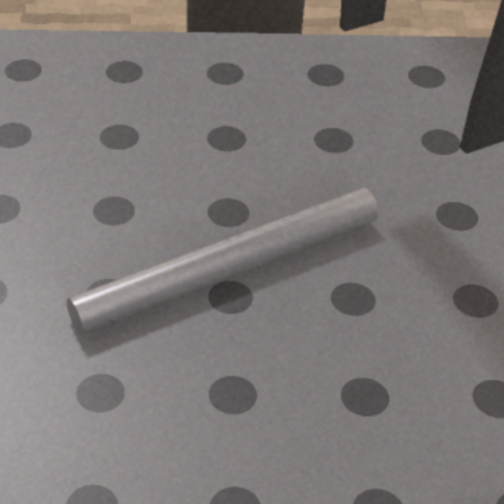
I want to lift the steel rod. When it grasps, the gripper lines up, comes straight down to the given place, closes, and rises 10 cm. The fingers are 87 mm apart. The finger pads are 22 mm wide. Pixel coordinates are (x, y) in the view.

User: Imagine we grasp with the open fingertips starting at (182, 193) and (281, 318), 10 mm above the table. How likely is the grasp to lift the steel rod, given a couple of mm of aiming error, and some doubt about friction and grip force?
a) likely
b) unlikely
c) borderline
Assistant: c
